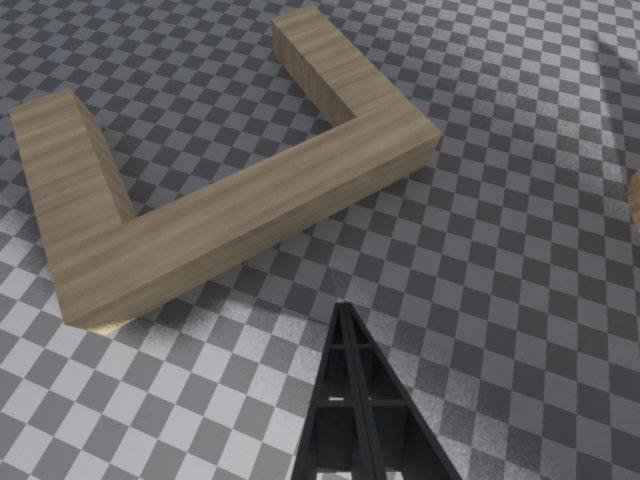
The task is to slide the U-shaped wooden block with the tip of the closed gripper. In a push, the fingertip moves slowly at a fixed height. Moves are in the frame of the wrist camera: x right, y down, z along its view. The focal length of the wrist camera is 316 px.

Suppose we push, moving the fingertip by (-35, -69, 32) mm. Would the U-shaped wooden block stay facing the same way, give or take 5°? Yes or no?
No

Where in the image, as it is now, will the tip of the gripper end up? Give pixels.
(266, 161)

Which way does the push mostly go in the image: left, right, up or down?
up

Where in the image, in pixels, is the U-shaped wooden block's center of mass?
(240, 157)

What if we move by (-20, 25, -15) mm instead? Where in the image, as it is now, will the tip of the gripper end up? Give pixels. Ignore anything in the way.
(287, 406)
